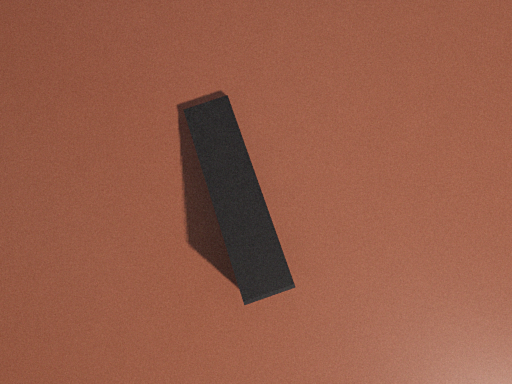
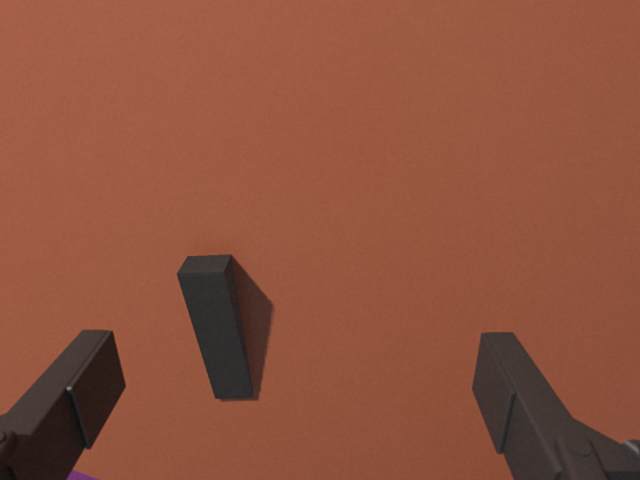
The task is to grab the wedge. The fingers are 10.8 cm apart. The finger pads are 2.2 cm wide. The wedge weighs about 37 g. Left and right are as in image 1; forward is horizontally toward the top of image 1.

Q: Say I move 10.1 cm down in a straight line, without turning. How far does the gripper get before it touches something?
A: All the way
